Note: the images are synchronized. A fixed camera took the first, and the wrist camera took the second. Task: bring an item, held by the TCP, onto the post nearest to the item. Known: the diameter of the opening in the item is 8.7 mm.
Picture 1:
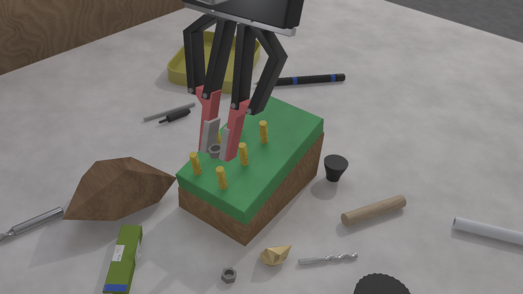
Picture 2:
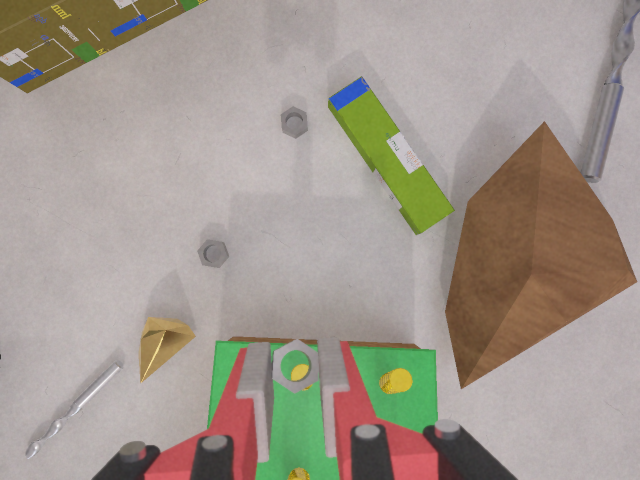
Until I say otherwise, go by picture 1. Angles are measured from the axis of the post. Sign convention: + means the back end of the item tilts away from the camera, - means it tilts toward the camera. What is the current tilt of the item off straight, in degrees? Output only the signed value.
+9
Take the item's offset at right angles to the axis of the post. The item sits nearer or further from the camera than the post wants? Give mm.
Nearer, 2.5 mm.
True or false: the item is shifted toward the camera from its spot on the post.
True
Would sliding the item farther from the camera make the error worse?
No
